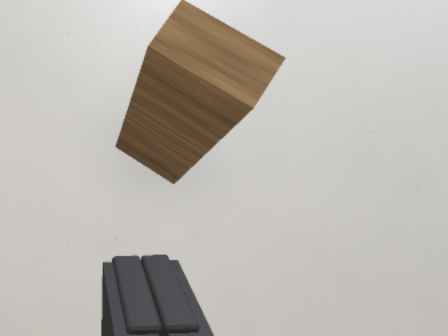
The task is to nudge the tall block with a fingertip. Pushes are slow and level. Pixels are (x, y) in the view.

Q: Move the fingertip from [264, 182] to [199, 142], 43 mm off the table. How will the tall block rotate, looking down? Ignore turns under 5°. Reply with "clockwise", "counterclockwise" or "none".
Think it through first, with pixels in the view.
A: In the view, it goes mostly left.
The center of mass is at [177, 114]. Projected to the push's height, it's at [170, 125].
The push's line passes through the center of mass.
Pushing left, through the center of mass, slides it with almost no turn.
Answer: none
